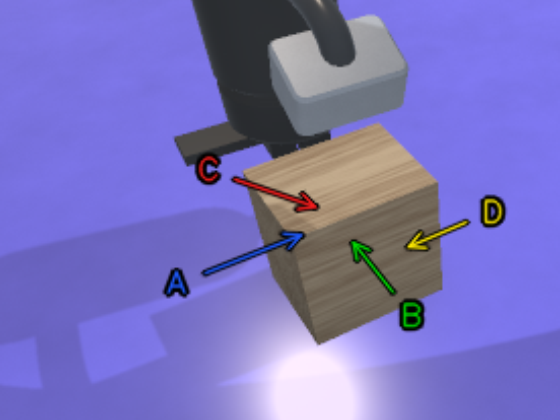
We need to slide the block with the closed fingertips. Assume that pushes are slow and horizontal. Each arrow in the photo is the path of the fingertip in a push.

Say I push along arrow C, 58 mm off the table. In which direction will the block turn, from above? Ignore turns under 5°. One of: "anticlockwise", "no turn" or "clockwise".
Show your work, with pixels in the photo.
The push goes from (234, 179) to (315, 206).
In the photo, it goes mostly right.
The center of mass is at (348, 233). Projected to the push's height, it's at (343, 203).
The push's line passes below the center of mass.
Pushing right, below the center of mass, turns it counterclockwise.
Answer: anticlockwise
